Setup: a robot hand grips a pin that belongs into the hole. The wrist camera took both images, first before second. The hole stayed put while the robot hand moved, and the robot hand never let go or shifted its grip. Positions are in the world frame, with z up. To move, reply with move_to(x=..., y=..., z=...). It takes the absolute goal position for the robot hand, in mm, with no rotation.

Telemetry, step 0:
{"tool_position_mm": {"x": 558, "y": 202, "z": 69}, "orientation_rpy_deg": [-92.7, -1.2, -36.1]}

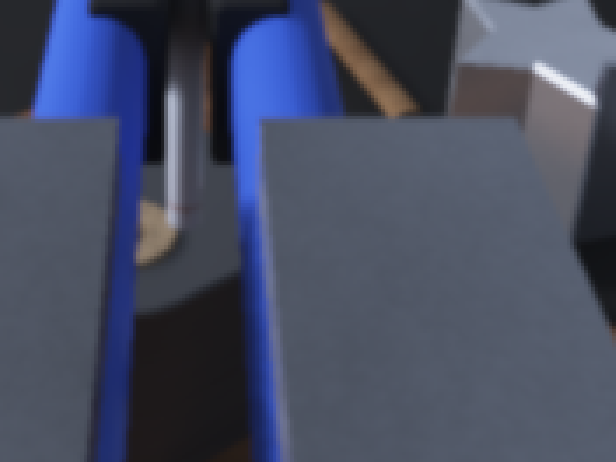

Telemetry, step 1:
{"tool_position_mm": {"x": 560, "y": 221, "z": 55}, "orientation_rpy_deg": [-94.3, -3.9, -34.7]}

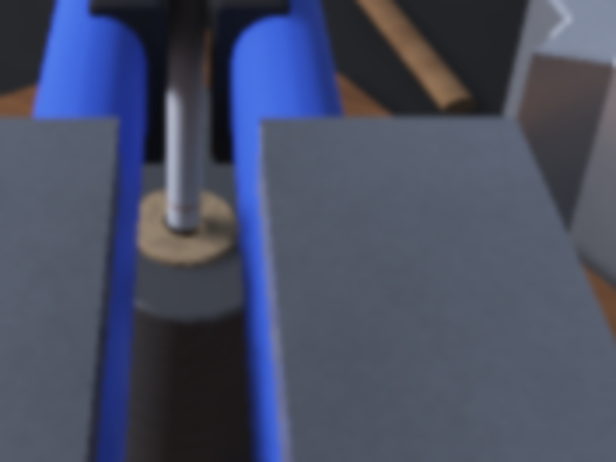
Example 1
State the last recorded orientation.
[-94.3, -3.9, -34.7]
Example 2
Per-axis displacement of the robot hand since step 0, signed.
{"x": 2, "y": 19, "z": -14}
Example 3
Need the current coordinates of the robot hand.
{"x": 560, "y": 221, "z": 55}
